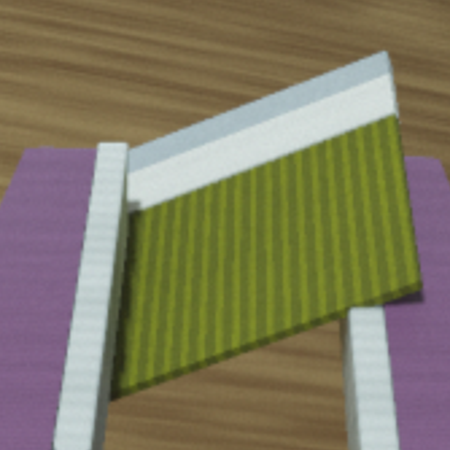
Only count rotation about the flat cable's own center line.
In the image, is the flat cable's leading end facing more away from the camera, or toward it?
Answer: away
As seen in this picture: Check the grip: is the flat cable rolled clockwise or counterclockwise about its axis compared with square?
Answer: counterclockwise
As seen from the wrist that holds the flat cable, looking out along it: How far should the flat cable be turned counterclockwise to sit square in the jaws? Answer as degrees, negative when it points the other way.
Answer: -25
